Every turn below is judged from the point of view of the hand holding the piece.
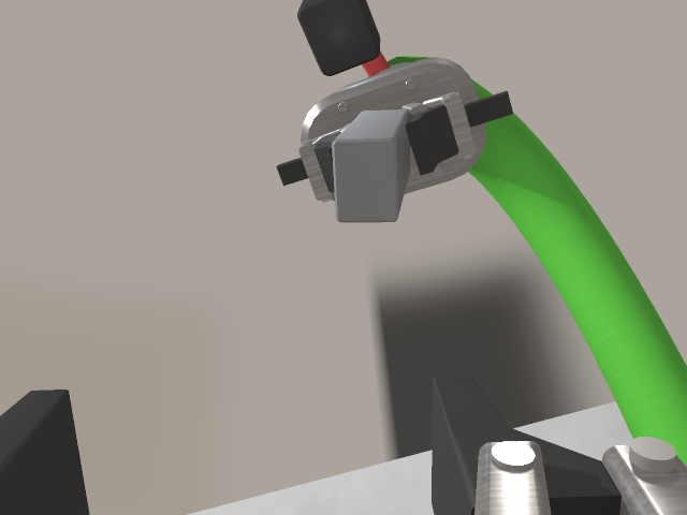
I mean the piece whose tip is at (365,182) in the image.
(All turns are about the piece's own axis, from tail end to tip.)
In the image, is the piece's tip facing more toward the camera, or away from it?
Toward

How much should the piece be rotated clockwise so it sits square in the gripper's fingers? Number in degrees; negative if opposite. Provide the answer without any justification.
16

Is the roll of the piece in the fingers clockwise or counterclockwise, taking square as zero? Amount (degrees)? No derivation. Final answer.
Counterclockwise, 16 deg
